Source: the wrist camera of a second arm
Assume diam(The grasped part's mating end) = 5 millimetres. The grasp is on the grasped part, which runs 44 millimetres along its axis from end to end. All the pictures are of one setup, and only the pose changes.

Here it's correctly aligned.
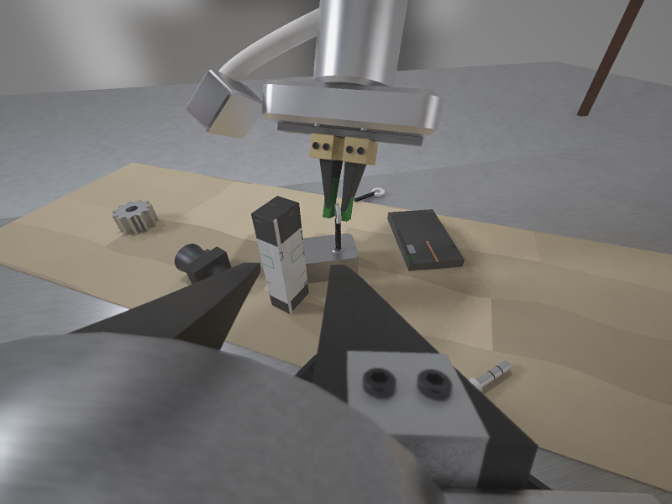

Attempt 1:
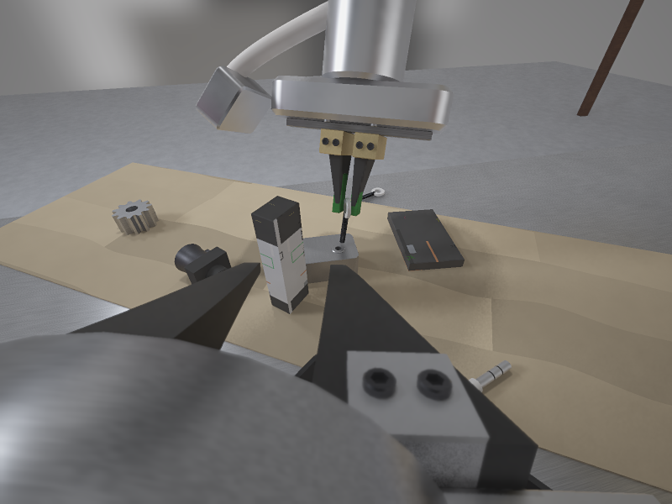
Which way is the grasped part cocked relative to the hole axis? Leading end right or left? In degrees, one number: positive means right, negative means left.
-7
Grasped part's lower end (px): [342, 241]

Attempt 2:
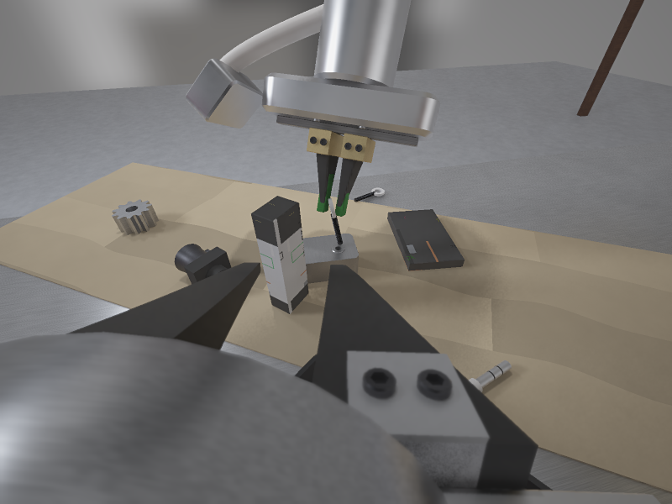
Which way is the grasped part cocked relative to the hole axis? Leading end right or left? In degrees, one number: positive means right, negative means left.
11
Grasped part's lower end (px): [340, 243]

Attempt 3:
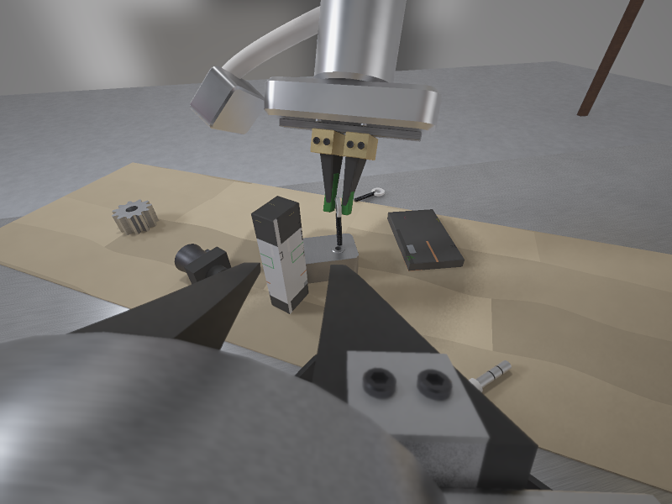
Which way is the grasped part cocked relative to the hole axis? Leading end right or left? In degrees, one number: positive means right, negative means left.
2
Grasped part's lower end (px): [339, 244]

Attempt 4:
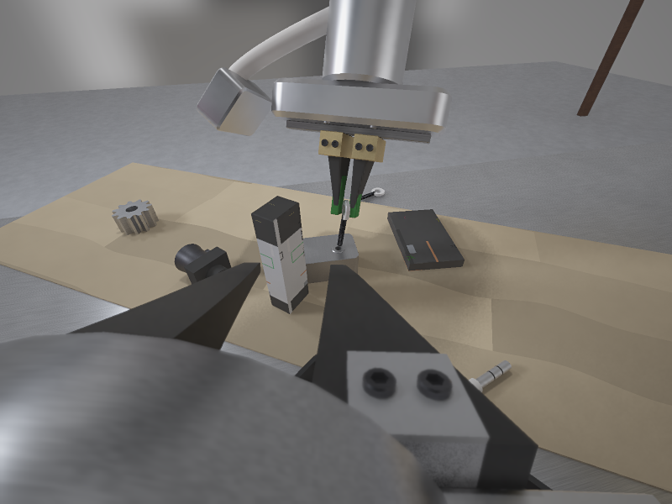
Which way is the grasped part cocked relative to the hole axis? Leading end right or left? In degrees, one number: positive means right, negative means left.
-8
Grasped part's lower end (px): [339, 244]

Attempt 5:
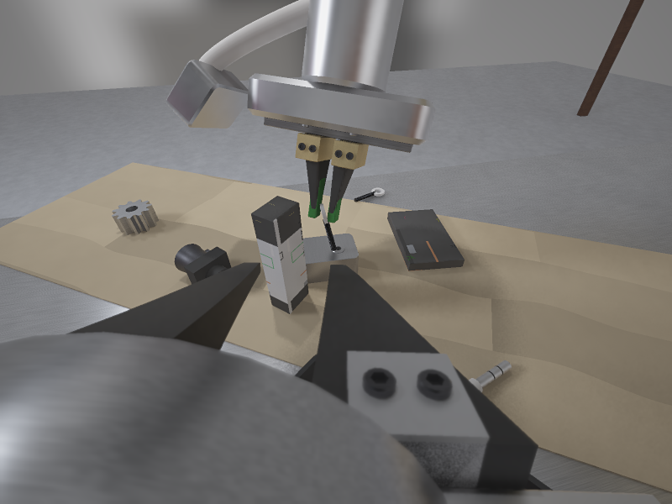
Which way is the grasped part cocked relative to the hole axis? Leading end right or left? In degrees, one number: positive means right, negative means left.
12
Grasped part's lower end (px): [333, 249]

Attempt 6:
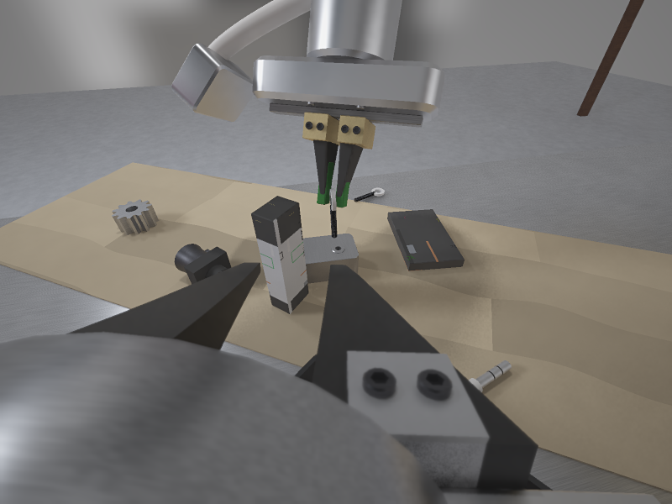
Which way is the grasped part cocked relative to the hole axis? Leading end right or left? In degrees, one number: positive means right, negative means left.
1
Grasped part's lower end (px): [334, 236]
